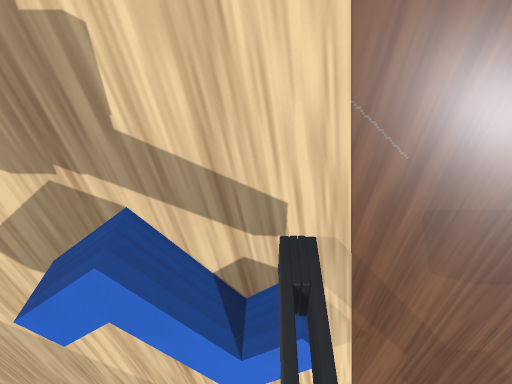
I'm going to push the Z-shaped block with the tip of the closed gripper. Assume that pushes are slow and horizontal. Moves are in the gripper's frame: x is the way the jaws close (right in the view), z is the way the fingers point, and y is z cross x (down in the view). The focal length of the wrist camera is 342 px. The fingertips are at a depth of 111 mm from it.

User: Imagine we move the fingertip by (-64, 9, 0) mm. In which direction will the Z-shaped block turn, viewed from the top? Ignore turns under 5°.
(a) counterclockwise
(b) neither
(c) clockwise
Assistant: a

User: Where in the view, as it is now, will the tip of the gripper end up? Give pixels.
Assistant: (108, 265)

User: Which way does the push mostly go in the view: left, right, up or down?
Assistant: left

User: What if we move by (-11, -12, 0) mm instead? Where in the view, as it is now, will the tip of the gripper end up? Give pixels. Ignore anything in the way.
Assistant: (263, 224)

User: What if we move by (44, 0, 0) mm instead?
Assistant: (432, 254)

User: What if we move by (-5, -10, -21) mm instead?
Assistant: (282, 285)
